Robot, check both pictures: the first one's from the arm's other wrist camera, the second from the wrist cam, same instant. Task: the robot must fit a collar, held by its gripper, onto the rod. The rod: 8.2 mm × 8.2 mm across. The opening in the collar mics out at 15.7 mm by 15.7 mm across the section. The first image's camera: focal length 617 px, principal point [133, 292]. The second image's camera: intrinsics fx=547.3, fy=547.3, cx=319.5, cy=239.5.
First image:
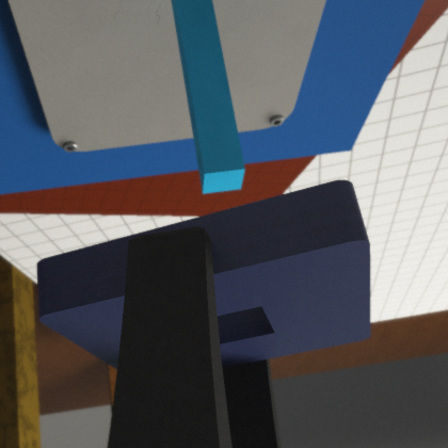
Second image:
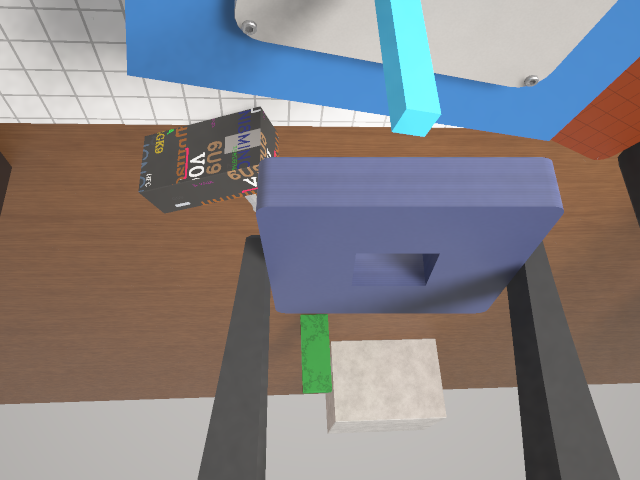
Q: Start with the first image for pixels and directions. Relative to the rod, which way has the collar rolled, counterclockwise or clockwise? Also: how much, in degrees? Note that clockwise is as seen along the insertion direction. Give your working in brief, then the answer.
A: Across its leading end, its midline runs from [92, 309] to [356, 247]
Matched to the rod, that would run from [82, 296] to [351, 263]
So it's rolled about 16° counterclockwise
Final answer: 16° counterclockwise
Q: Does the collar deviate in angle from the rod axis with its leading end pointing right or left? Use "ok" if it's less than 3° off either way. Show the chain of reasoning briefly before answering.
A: Leading end at [216, 280]
10 mm back along its center line: [225, 330]
If it were straight, that would be at [224, 331]
The difference has a component of 0.5 px right
At about 5.62 px/mm, that's 0.5 / 5.62 = 0.1 mm
Its tail end leans asin(0.1 / 10) = 1° that way, so its leading end points left
Final answer: ok
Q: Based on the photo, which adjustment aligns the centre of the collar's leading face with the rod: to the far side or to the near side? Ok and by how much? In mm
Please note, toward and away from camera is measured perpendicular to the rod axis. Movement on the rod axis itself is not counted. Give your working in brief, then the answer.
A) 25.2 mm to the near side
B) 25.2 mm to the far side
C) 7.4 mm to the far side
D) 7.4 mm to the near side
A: The first image: leading end at [216, 280], rod at [223, 181]
The second image: leading end at [390, 227], rod at [415, 123]
Let g be the gap along the axis, d the offset away from the first image's camera, and s the offset to the right in the first image
s ≈ -4.5 mm
In the first image it looks 17.4 mm out along the axis: 0.88 g + 0.48 d + 0.01 s = 17.4
In the second image it looks -8.5 mm across the axis (right is positive): 0.92 d + 0.38 s = -8.5
Solving: g = 23.8 mm, d = -7.4 mm
Final answer: C
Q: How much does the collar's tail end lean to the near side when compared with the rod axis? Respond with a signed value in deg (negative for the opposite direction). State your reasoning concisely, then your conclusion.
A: If it were straight, the collar would be seen about 70° from end-on
It's seen about 67° from end-on
Its tail end leans 70 - 67 = 3° to the near side, so its leading end points to the far side
Final answer: 3
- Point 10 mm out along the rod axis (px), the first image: [230, 224]
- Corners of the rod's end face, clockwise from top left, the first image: [204, 173], [245, 168], [240, 189], [202, 193]
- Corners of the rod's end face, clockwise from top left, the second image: [406, 108], [441, 114], [424, 136], [391, 132]
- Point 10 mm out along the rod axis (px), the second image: [421, 160]
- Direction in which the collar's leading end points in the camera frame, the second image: [0.00, -0.89, 0.46]
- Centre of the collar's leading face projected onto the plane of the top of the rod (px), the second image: [379, 134]
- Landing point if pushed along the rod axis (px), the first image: [198, 168]
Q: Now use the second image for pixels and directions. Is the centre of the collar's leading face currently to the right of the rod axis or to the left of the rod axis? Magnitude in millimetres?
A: 8.4 mm left
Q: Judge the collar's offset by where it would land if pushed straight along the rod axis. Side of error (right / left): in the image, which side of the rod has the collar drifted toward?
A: Left
